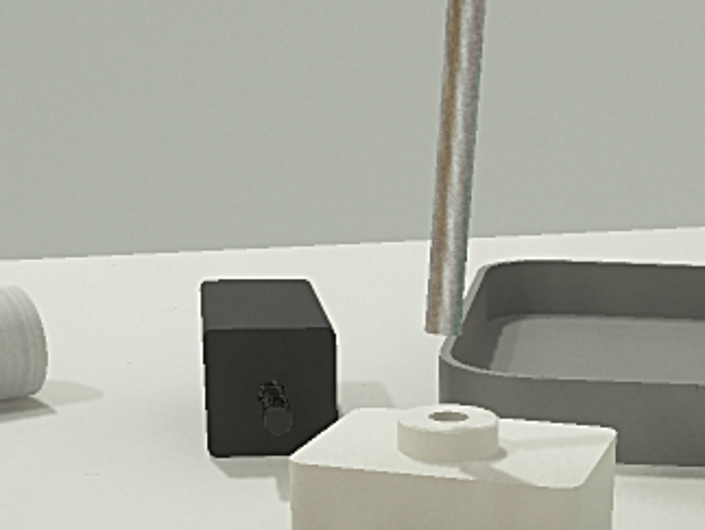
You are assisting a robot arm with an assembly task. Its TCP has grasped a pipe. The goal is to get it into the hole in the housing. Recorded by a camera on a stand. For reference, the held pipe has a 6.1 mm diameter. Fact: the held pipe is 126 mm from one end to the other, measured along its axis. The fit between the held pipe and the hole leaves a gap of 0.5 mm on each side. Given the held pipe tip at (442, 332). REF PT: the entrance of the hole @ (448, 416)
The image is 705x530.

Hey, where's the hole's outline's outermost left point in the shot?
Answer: (427, 416)

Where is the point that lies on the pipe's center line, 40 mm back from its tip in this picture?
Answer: (460, 82)

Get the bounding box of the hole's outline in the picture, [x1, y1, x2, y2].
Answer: [428, 411, 468, 422]

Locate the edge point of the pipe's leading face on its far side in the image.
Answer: (442, 330)

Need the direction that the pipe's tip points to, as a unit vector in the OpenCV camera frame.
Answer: [-0.09, 0.95, 0.29]

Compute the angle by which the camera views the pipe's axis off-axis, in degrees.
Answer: 82 degrees

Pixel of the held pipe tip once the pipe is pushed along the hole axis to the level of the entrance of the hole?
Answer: (442, 417)

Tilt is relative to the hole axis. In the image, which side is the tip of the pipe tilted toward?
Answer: Left

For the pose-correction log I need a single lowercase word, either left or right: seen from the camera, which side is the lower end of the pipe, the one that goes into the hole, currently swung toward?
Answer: left

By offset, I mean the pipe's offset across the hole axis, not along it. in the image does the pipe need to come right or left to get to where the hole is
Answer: right
